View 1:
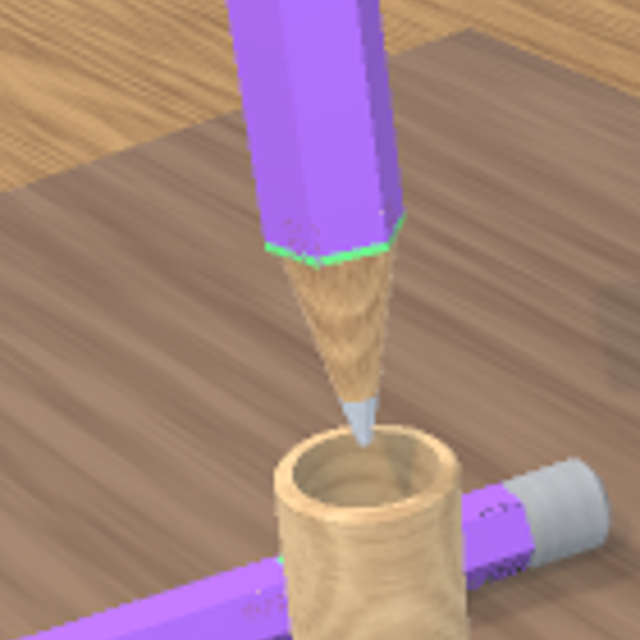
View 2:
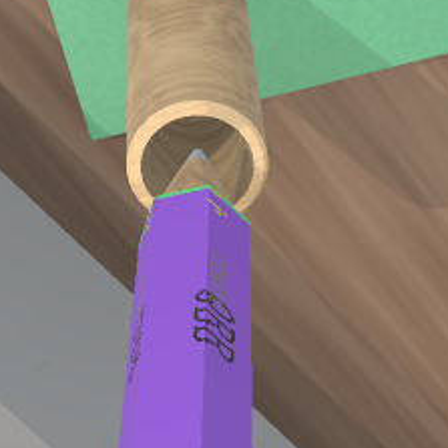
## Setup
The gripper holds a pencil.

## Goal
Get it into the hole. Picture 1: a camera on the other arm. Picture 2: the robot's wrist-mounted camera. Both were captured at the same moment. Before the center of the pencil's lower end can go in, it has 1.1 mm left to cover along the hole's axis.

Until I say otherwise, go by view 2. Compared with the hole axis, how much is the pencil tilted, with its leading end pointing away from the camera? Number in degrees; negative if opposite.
2
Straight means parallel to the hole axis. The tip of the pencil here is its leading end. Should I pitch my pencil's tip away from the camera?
No.
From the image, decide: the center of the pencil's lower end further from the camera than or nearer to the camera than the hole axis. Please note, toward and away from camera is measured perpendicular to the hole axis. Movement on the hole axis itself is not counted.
nearer
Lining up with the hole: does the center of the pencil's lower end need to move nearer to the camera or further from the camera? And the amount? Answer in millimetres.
further, 2 mm
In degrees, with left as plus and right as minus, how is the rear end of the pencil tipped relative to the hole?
+3°
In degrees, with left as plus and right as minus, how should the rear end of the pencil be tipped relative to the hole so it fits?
-3°
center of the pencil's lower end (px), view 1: (364, 441)
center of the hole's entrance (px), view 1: (366, 468)
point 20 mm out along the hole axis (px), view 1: (344, 215)
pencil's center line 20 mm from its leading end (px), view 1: (329, 186)
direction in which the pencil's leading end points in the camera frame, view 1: [0.10, 0.77, 0.63]
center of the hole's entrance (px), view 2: (197, 166)
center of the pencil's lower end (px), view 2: (197, 153)
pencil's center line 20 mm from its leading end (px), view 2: (193, 253)
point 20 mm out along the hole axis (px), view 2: (203, 272)
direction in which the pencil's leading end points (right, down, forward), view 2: [0.07, -0.32, 0.94]
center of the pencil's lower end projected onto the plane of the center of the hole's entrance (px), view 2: (197, 148)
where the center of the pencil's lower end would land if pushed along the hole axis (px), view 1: (365, 454)
